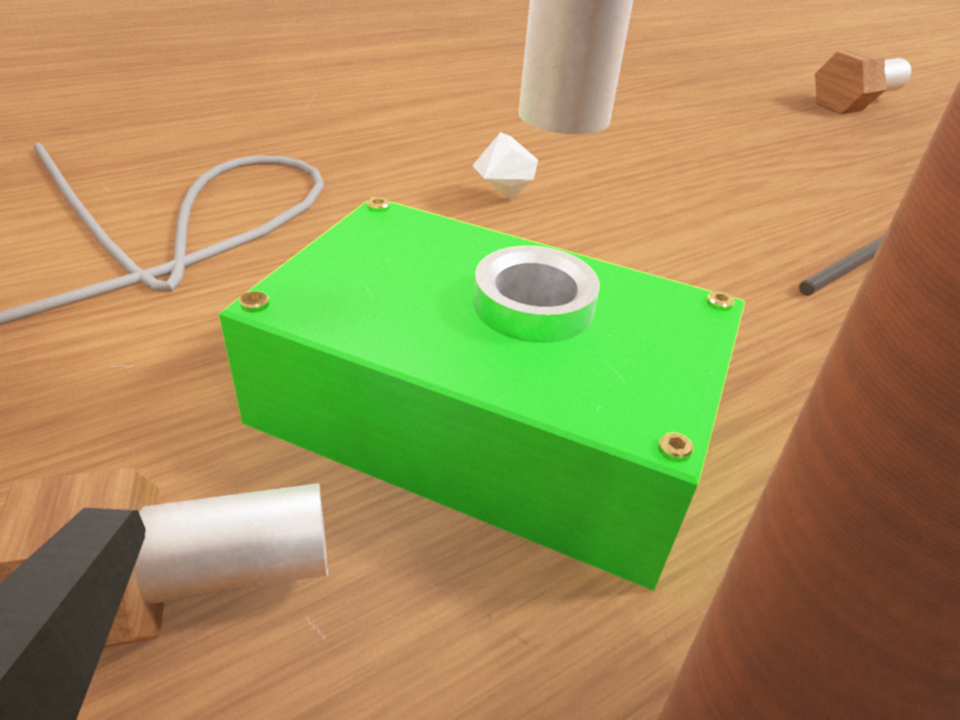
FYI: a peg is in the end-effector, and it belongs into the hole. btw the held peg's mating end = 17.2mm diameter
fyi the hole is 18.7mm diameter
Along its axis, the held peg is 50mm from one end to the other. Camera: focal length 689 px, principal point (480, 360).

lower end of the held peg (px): (564, 116)
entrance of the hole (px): (537, 277)
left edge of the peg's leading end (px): (519, 111)
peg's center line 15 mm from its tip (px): (576, 31)
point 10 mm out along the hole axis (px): (543, 238)
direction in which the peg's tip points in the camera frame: [-0.07, 0.77, 0.64]
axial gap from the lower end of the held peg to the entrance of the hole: 36.2 mm
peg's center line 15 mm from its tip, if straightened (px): (576, 31)
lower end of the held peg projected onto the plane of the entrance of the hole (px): (540, 279)
